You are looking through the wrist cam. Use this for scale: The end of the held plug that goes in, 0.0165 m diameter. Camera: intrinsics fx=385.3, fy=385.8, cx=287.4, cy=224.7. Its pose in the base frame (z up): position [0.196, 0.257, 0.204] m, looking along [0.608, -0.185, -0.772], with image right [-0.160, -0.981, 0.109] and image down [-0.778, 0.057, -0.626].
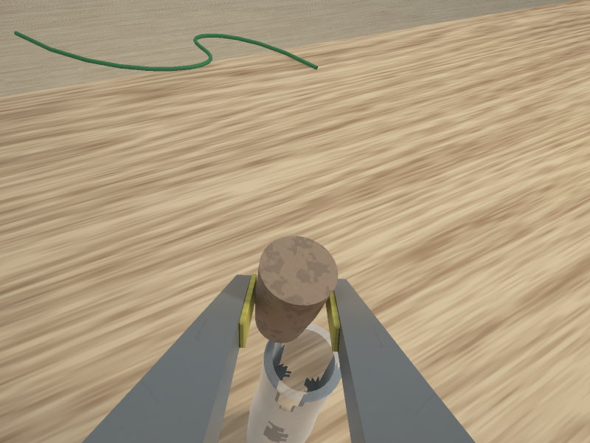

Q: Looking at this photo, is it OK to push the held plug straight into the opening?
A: Not yet. Swing the held plug's upper end 4° to the left, pivoting on its tip. Shift the held plug 9 mm to the right and 6 mm nearer to the camera. Then guide it straight in.
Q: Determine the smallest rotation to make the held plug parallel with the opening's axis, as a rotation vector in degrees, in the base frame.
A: [-3, 1, 0]
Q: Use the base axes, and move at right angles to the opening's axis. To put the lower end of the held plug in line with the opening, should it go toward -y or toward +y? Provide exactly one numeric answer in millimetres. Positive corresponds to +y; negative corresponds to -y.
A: -6
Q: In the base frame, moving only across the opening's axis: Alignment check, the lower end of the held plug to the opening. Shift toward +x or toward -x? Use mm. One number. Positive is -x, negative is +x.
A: +9
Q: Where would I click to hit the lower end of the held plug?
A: [280, 318]
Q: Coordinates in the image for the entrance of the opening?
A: [303, 358]
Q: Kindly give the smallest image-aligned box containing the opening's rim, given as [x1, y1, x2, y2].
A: [272, 329, 335, 391]
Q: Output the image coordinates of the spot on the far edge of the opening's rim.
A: [311, 330]
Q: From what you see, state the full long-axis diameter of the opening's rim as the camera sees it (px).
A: 65 px
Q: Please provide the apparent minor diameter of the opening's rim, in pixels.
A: 60 px
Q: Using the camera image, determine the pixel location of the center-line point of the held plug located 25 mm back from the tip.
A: [298, 270]
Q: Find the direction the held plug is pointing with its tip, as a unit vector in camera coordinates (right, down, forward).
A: [-0.17, 0.61, 0.78]
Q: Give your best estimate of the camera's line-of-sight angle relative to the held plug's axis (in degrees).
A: 26°
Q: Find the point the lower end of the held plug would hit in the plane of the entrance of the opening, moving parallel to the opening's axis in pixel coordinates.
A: [277, 330]
